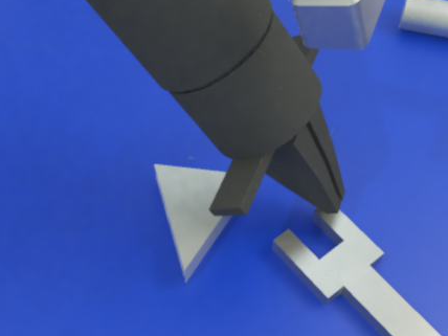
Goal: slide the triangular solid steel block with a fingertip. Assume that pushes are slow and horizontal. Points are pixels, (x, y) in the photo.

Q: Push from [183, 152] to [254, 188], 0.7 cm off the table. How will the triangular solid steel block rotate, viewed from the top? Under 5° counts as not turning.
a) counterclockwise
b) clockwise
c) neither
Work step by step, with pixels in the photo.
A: In the photo, it goes mostly right.
The center of mass is at [197, 208].
The push's line passes above the center of mass.
Pushing right, above the center of mass, turns it clockwise.
Answer: b
